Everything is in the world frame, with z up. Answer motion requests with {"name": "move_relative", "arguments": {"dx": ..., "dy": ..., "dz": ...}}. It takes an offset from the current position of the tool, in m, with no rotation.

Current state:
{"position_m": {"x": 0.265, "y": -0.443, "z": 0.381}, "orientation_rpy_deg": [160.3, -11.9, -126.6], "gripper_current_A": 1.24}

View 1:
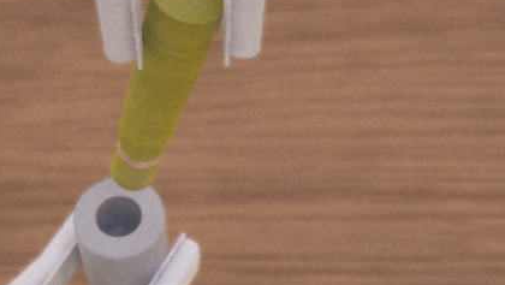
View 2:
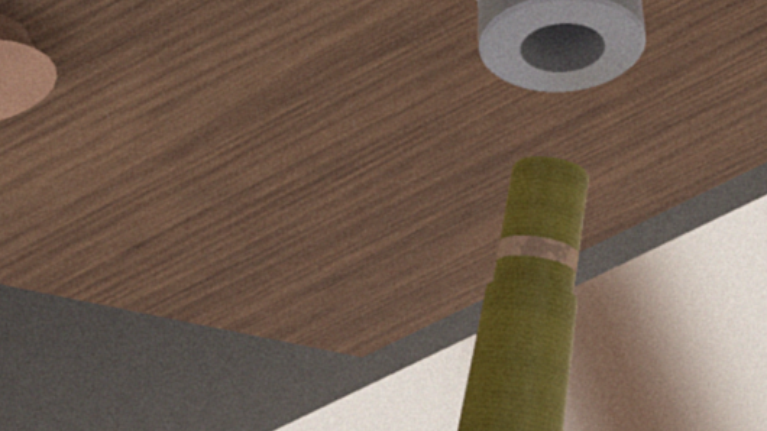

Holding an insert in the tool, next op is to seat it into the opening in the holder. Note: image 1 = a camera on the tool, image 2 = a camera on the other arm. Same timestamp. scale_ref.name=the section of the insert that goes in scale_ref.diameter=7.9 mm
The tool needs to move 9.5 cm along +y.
{"name": "move_relative", "arguments": {"dx": 0.000, "dy": 0.095, "dz": 0.000}}
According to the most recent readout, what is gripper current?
1.24 A
